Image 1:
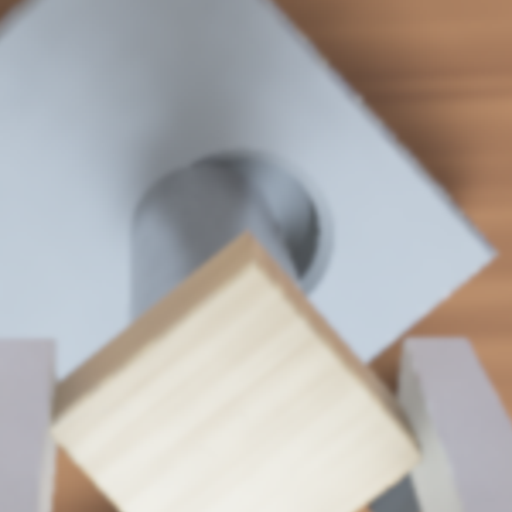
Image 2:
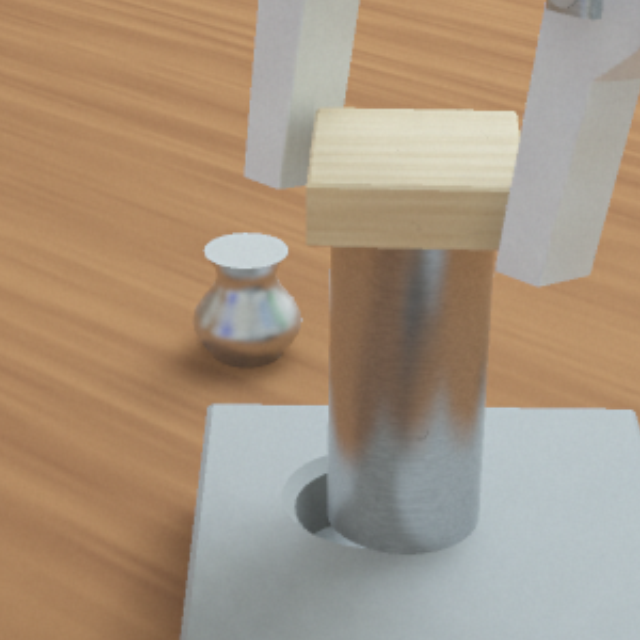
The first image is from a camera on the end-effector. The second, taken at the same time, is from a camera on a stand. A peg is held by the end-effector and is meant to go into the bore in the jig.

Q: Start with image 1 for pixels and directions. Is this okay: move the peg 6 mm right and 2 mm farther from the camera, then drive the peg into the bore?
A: Yes. It's already straight, so go ahead.
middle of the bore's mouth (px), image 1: (242, 237)
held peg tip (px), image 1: (204, 235)
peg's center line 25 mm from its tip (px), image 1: (214, 302)
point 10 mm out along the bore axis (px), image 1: (248, 262)
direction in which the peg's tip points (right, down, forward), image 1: [0.00, -0.17, 0.99]
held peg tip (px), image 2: (402, 511)
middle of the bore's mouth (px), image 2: (375, 496)
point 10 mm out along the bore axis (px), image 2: (376, 441)
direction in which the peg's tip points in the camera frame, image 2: [0.01, 0.88, 0.47]
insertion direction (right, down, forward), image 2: [0.01, 0.88, 0.47]
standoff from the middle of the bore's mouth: 0 mm
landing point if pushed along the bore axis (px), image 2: (402, 512)
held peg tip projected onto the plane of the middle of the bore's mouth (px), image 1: (204, 235)
